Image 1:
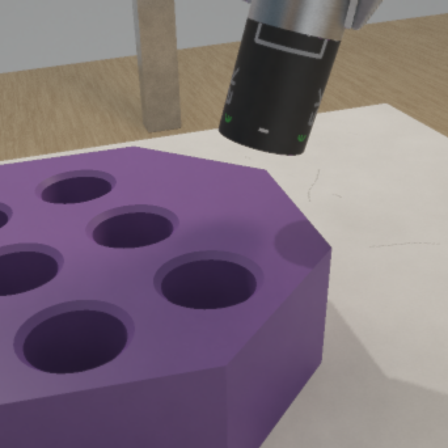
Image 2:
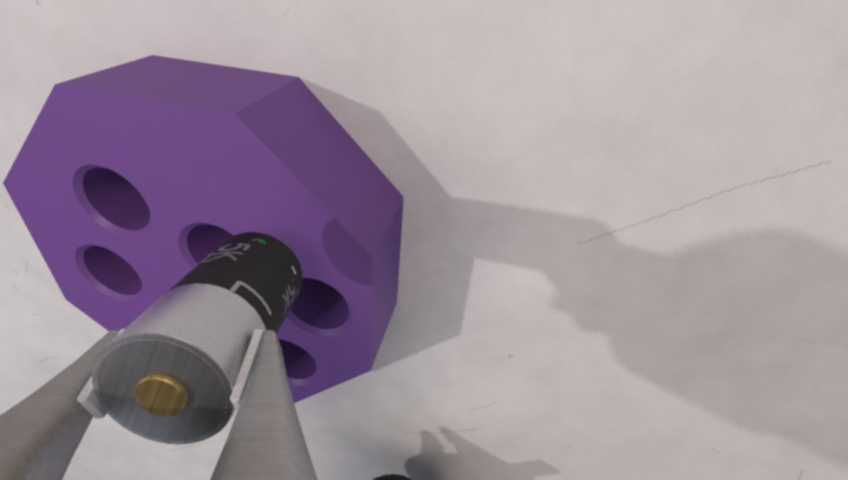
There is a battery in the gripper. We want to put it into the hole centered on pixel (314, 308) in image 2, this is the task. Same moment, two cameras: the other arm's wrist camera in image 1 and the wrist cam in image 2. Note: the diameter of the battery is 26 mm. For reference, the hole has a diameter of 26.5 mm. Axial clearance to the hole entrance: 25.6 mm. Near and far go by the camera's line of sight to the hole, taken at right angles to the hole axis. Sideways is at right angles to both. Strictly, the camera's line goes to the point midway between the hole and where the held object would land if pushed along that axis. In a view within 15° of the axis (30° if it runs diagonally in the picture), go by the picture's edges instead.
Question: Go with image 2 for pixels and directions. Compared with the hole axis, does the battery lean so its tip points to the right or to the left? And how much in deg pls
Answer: Left, 3 degrees

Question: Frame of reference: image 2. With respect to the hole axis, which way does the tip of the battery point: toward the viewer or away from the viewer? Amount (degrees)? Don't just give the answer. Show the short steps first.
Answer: If it were straight, the battery would be seen about 50° from end-on
It's seen about 33° from end-on
Its back end leans 50 - 33 = 17° toward the viewer, so its tip points away from the viewer
Answer: Away, 17 degrees

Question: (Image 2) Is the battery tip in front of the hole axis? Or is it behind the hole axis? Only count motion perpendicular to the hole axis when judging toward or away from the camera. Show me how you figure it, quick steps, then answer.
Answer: Image 2: tip at (258, 273), hole at (314, 308)
Image 1: tip at (260, 141), hole at (208, 277)
Let g be the gap along the axis, d the offset away from image 2's camera, and s the offset to the right in image 2
s ≈ -21.7 mm
In image 2 it looks -0.9 mm out along the axis: 0.77 g + 0.64 d + 0.05 s = -0.9
In image 1 it looks 39.5 mm out along the axis: 0.85 g - 0.25 d - 0.47 s = 39.5
Solving: g = 25.5 mm, d = -30.4 mm
Answer: In front

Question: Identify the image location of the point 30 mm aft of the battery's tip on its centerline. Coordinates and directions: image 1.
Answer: (292, 33)

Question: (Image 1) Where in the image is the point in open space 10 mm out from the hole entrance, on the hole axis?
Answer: (207, 246)

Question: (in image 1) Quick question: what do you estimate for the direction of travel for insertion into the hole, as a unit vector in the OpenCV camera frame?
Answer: [0.08, 0.82, 0.56]

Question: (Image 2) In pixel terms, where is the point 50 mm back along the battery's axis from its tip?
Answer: (163, 393)

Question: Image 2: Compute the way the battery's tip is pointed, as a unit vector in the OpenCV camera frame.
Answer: [0.00, -0.37, 0.93]

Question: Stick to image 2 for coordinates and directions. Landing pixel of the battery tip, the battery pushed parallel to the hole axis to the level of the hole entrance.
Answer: (297, 226)

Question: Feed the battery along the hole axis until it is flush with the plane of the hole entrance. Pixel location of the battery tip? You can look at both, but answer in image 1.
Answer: (259, 219)
